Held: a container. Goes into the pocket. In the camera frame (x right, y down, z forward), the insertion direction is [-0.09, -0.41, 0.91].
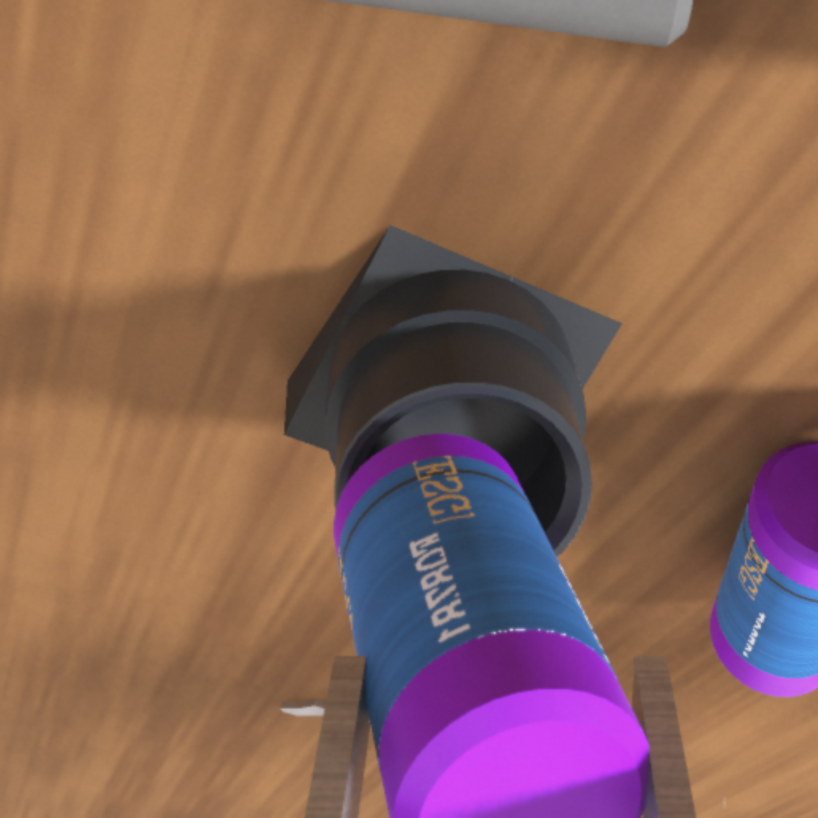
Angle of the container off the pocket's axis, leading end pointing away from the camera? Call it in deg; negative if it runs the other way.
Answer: +4
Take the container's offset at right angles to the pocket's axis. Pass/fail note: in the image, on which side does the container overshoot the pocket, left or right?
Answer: Left
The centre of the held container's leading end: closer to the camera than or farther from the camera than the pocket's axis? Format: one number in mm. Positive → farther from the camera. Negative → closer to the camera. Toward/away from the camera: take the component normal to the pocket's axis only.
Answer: -0.9
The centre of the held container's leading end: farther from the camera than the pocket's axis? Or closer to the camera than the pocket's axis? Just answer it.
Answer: closer
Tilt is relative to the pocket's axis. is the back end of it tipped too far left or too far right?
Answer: right
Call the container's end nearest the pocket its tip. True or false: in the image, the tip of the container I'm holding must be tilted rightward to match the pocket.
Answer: True
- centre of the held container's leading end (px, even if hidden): (427, 511)
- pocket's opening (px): (464, 495)
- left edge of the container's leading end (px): (346, 526)
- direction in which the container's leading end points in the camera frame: [-0.24, -0.33, 0.91]
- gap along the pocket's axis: 4.1 mm
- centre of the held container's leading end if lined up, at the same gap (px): (466, 513)
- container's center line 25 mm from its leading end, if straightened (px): (434, 639)
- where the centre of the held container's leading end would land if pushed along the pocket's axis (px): (426, 494)
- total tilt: 10°
